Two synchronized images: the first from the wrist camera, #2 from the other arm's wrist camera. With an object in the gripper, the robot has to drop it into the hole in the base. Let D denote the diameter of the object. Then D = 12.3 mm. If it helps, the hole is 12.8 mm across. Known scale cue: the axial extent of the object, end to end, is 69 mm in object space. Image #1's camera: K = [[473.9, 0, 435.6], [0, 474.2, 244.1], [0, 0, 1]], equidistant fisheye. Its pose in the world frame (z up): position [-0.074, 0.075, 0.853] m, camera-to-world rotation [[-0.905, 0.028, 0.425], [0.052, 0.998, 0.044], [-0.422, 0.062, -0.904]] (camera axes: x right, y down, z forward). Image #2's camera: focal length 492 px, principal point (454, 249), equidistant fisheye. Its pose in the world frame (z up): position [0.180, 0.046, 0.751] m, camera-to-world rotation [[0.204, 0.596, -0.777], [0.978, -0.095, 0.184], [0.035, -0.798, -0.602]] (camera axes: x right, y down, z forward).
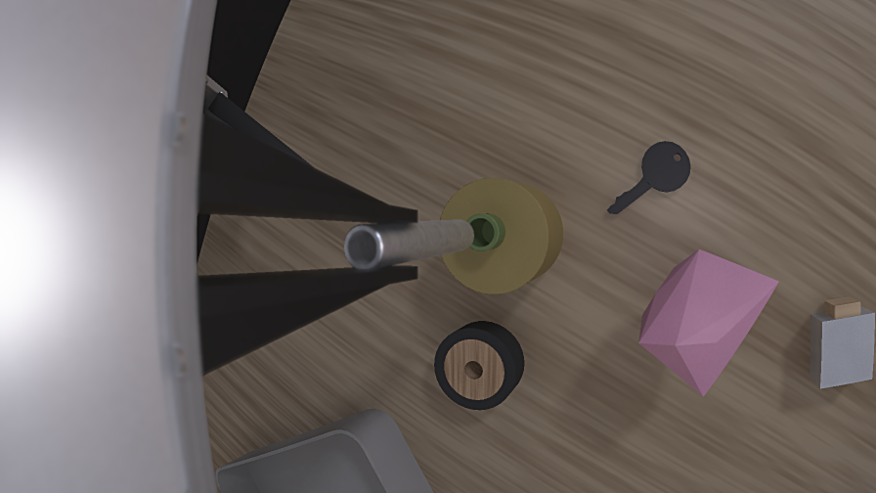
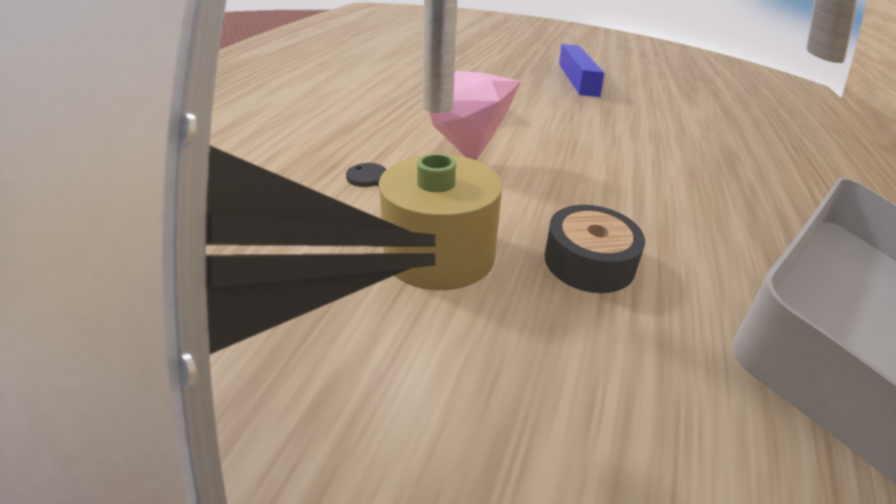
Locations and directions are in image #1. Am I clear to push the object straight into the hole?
Yes. It's lined up and straight, so slide it straight in.
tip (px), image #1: (459, 235)
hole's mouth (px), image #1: (480, 232)
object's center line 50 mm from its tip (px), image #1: (396, 243)
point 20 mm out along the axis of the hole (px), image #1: (463, 234)
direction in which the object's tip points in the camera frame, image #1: [0.41, -0.07, 0.91]
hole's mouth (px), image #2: (436, 161)
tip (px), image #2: (437, 107)
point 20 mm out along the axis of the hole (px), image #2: (437, 117)
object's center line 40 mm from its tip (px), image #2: (440, 9)
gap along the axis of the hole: 24.5 mm
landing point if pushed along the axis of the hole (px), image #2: (436, 161)
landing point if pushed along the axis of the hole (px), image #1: (480, 232)
